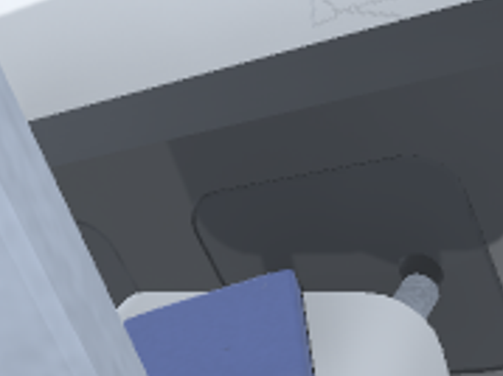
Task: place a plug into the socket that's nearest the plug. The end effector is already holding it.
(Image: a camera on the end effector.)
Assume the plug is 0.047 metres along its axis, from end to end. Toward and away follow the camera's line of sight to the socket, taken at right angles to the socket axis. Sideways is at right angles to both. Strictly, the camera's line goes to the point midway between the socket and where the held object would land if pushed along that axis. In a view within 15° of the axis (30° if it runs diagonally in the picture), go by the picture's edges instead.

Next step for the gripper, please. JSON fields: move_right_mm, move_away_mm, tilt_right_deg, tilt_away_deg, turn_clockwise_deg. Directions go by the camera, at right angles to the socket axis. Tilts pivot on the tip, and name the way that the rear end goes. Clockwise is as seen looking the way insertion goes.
{"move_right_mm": -0.2, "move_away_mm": 0.0, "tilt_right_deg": 1, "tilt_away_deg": 1, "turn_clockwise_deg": -7}
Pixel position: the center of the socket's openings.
(350, 281)
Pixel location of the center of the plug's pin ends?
(348, 287)
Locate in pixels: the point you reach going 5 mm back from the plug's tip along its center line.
(331, 311)
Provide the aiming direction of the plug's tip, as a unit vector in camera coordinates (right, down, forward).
[0.45, -0.61, 0.66]
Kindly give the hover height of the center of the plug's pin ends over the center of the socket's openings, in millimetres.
1.0 mm
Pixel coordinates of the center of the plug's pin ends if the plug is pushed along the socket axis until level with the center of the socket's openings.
(351, 282)
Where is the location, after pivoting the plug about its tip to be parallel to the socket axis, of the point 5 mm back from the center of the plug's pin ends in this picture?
(331, 312)
